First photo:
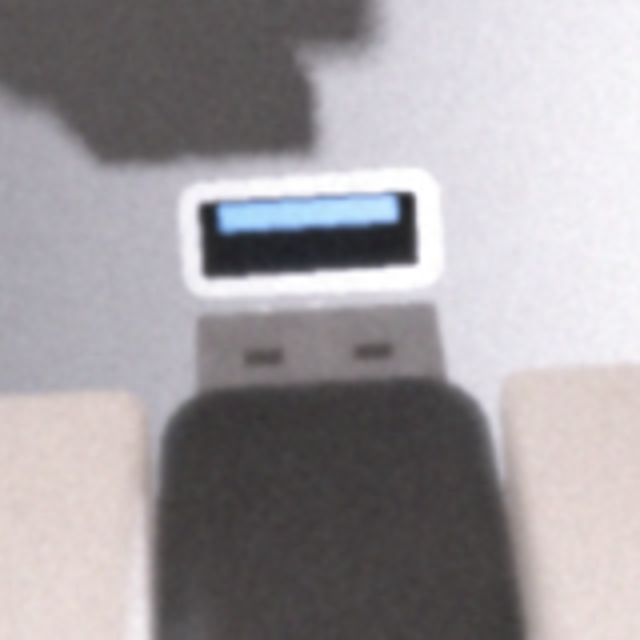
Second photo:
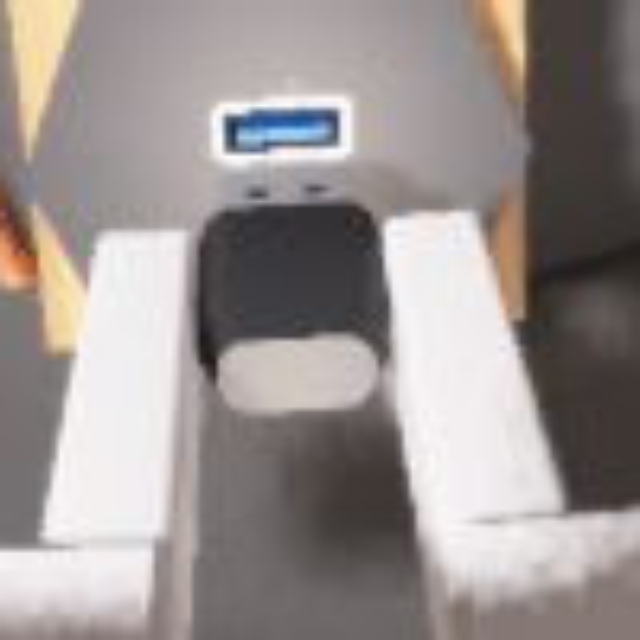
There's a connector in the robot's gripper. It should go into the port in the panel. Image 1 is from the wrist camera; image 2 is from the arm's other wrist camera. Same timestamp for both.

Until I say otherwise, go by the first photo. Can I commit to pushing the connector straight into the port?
Yes. It's lined up and straight, so slide it straight in.
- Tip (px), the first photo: [318, 348]
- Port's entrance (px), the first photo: [309, 234]
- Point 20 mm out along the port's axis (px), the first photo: [320, 393]
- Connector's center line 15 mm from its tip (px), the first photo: [328, 488]
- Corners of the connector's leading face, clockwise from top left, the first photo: [196, 313], [435, 299], [441, 383], [202, 397]
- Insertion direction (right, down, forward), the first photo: [0.03, -0.17, 0.98]
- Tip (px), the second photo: [285, 189]
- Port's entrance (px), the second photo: [282, 129]
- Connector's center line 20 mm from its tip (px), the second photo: [291, 285]
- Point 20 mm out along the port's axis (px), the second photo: [287, 209]
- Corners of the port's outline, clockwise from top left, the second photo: [221, 111], [341, 103], [344, 146], [224, 154]
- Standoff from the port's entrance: 15 mm
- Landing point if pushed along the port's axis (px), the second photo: [282, 130]
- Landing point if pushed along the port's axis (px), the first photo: [310, 232]
